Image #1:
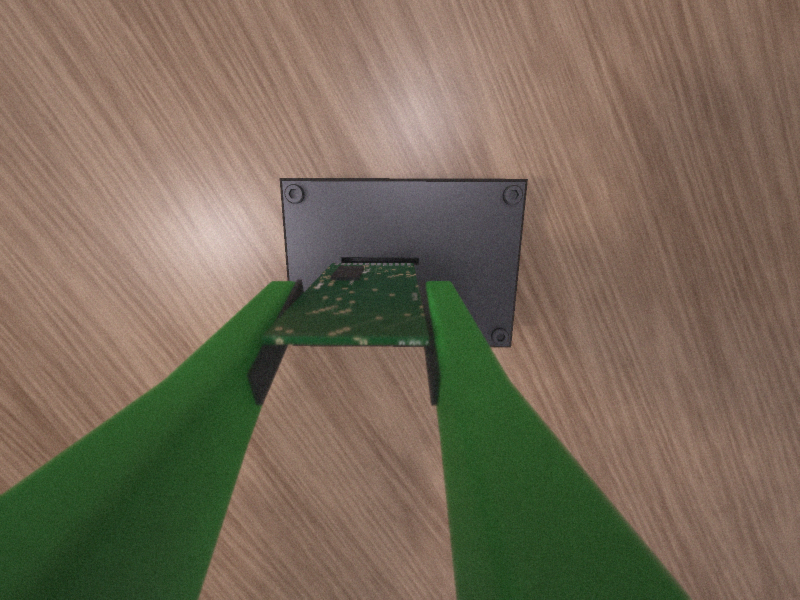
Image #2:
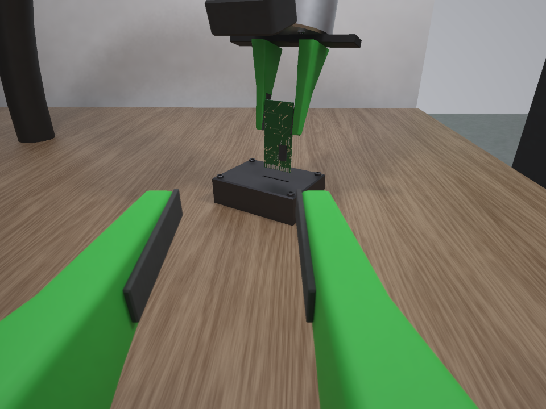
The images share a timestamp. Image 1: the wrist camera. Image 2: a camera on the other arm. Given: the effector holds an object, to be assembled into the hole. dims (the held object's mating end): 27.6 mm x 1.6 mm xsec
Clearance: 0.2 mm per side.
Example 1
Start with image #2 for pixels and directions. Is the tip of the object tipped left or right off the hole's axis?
Left
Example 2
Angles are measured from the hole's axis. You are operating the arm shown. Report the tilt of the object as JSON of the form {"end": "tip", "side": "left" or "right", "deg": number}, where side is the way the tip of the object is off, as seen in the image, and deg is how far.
{"end": "tip", "side": "left", "deg": 2}
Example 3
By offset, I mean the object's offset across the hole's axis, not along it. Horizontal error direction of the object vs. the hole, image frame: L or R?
R
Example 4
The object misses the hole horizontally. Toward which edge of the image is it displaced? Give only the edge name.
right
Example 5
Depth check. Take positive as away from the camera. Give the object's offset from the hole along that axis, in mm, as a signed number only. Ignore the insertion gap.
-1.0
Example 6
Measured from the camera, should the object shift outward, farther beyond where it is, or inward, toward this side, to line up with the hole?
Outward
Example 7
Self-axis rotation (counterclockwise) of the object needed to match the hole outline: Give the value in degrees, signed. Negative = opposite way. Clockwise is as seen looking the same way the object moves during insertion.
0
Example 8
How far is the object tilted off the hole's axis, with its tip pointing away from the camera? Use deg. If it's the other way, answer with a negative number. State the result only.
-2
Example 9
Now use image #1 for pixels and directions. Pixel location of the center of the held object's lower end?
[372, 265]
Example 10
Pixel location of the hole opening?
[379, 260]
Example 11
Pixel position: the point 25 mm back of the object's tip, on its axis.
[365, 284]
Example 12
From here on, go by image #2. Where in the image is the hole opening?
[275, 178]
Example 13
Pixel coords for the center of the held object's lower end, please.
[277, 169]
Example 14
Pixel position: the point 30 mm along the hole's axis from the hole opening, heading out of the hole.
[275, 147]
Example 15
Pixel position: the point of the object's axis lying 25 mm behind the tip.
[277, 142]
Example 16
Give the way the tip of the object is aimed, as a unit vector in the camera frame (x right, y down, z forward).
[-0.02, 0.91, 0.42]
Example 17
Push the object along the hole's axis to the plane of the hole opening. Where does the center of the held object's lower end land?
[277, 178]
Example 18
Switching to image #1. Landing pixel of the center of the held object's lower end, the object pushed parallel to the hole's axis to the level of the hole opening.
[374, 261]
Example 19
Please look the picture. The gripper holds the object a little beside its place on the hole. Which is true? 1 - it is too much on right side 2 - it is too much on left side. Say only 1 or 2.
2
